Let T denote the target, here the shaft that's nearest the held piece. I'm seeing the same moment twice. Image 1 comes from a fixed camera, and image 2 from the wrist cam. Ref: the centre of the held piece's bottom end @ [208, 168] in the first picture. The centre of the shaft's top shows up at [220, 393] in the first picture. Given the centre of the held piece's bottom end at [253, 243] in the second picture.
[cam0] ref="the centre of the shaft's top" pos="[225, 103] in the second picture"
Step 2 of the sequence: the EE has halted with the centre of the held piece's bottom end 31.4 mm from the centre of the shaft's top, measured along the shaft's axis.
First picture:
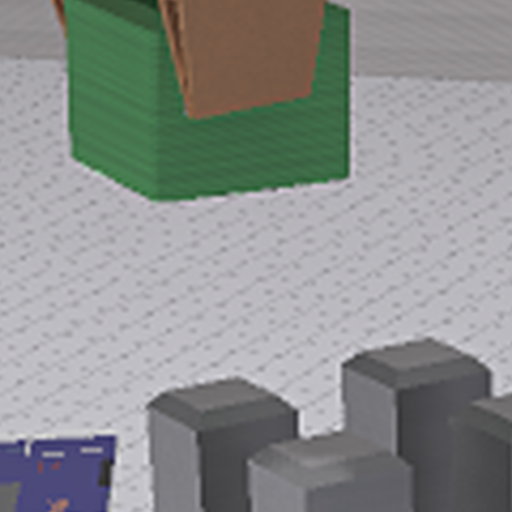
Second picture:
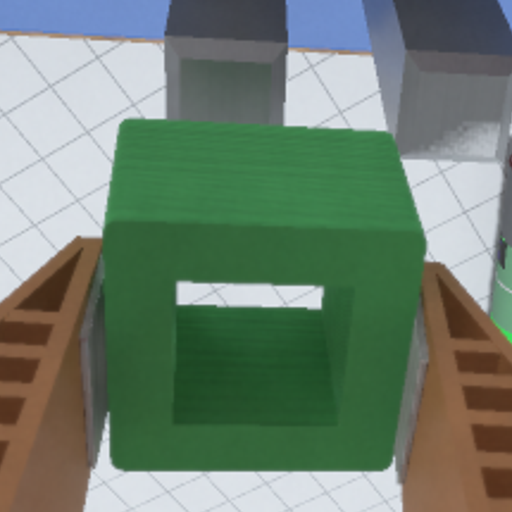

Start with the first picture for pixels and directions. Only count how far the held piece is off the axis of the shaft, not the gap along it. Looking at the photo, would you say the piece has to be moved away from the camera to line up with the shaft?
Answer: Yes

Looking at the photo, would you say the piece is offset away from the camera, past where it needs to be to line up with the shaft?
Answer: No
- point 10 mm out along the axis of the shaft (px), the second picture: [223, 138]
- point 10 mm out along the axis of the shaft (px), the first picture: [215, 321]
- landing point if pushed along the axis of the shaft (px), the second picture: [254, 115]

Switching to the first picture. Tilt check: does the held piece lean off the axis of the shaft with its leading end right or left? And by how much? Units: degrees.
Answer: left, 3°

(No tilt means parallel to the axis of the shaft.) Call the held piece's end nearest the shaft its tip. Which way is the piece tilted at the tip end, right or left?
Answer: Left
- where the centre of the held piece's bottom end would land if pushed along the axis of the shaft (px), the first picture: [223, 401]
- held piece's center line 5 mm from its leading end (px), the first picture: [207, 129]

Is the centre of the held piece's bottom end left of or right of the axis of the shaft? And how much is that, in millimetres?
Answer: 0 mm
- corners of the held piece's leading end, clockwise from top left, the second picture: [117, 115], [396, 130], [367, 351], [123, 346]
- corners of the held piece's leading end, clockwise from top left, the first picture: [66, 157], [256, 134], [353, 179], [156, 205]
